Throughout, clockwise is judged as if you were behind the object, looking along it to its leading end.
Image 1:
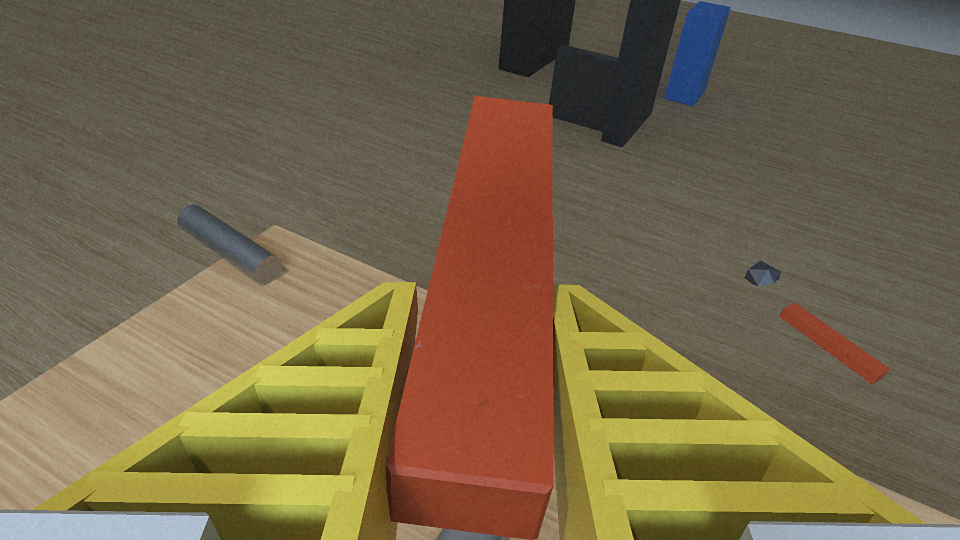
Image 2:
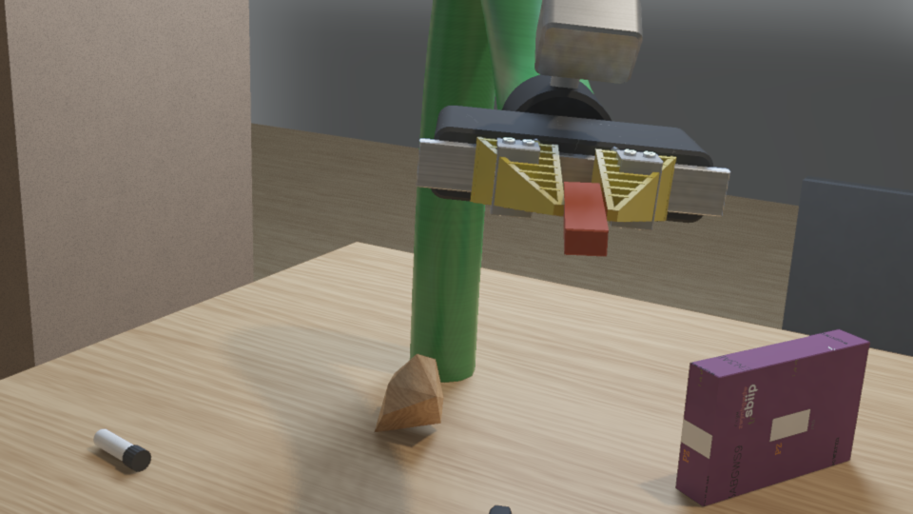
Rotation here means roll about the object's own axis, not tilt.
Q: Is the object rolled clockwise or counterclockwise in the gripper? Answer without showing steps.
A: clockwise
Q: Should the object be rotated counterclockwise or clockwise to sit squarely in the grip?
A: counterclockwise
